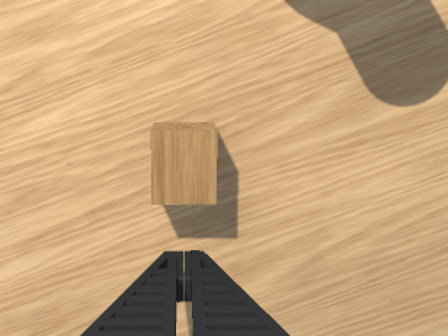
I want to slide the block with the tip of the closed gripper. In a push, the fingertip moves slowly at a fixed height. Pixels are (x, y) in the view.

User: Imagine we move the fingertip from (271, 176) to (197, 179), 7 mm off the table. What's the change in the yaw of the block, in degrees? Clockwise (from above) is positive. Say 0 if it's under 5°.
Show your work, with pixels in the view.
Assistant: In the view, it goes mostly left.
The center of mass is at (184, 161).
The push's line passes below the center of mass.
Pushing left, below the center of mass, turns it clockwise.
Answer: 19
